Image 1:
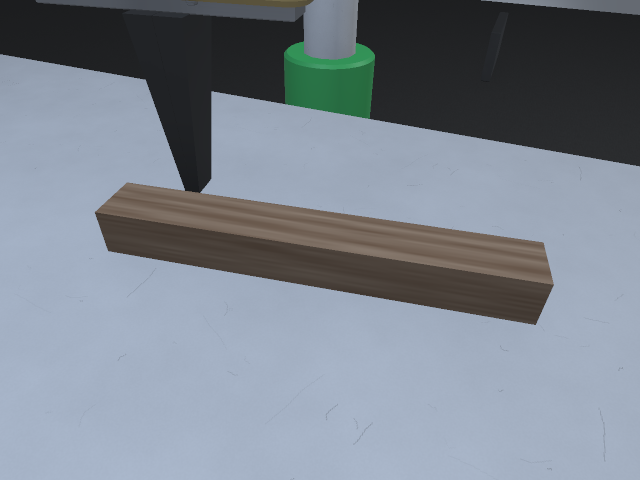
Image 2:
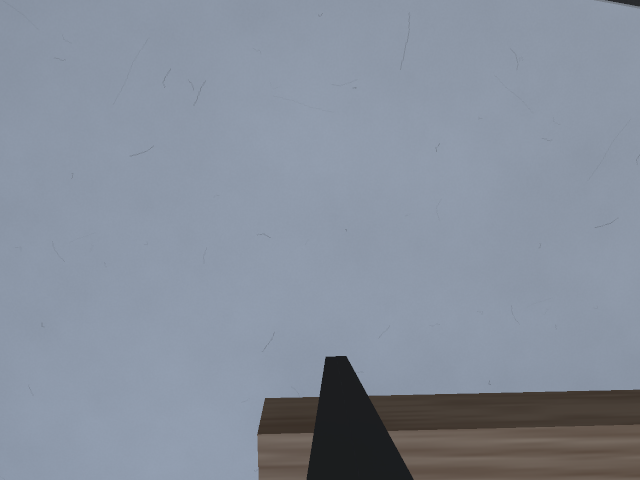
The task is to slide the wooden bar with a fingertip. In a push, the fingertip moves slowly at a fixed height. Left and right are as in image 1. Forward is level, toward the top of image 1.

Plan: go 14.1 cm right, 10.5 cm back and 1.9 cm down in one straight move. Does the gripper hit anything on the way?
Yes.
